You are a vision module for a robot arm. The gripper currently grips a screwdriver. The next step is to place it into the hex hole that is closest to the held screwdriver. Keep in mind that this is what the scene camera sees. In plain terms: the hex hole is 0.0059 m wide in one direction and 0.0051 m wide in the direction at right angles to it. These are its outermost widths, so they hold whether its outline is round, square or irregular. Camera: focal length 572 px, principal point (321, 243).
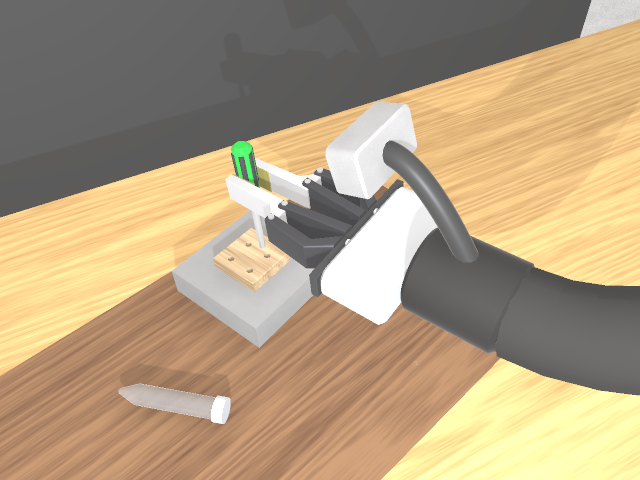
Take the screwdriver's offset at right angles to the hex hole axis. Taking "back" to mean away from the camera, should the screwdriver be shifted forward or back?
forward

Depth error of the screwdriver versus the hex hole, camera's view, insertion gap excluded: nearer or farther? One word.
farther

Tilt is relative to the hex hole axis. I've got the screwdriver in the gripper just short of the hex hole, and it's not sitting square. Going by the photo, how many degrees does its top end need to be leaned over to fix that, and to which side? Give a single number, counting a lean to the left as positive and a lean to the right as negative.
-3°

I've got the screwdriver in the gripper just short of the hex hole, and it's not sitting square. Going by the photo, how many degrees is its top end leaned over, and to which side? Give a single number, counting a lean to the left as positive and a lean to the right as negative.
3°

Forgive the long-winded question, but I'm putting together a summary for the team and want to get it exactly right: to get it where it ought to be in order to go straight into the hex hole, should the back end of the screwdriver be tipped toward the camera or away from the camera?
Away

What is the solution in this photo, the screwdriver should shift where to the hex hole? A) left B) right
B

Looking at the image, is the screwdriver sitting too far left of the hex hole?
Yes
